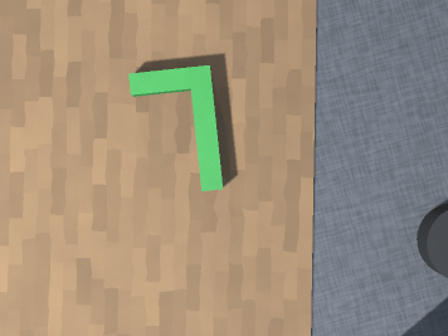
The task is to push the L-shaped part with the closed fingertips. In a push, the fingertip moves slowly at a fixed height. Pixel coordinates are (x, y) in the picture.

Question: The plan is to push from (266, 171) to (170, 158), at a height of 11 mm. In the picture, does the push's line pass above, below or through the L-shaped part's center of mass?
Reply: Below it

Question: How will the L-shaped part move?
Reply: It slides, and turns clockwise by about 40° (seen from above).
